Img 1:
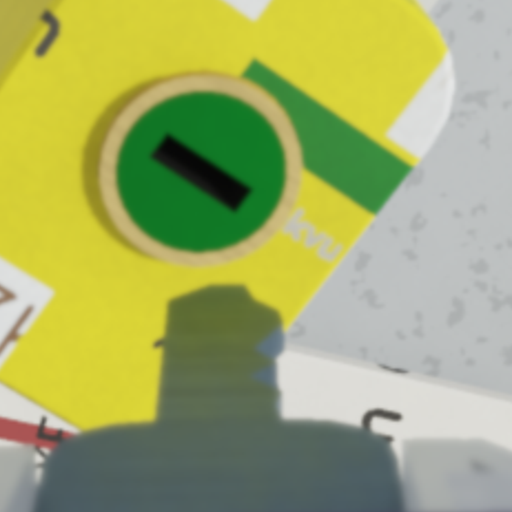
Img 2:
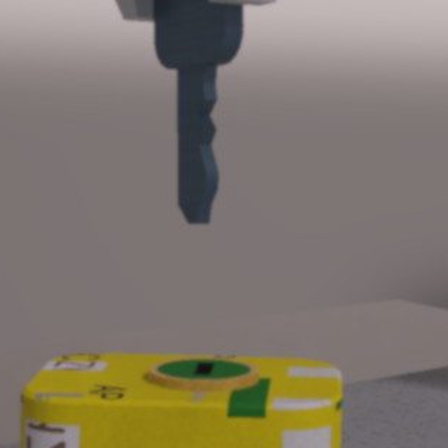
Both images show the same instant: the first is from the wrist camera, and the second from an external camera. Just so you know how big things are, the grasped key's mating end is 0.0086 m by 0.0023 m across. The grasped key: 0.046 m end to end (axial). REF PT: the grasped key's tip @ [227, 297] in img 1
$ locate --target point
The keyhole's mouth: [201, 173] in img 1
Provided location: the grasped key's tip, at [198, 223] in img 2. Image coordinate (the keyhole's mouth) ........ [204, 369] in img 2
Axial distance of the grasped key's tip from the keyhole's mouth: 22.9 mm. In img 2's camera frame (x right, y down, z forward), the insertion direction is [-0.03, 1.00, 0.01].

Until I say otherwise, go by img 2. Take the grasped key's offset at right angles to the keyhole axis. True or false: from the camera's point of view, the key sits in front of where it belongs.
True

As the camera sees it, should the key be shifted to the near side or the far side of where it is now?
the far side

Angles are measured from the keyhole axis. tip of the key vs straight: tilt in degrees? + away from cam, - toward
-5°

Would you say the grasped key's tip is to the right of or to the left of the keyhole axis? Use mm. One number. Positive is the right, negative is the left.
-2

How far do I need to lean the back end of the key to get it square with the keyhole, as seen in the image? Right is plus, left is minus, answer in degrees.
2°

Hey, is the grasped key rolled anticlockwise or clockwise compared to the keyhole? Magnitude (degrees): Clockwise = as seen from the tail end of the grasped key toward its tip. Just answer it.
anticlockwise, 37°
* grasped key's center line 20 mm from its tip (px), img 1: [223, 412]
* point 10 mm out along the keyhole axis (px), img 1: [211, 213]
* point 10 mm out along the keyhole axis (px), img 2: [206, 305]
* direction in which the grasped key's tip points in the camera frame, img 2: [0.02, 1.00, -0.08]
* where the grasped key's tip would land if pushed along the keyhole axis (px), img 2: [194, 370]
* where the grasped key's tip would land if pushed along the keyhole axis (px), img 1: [203, 194]
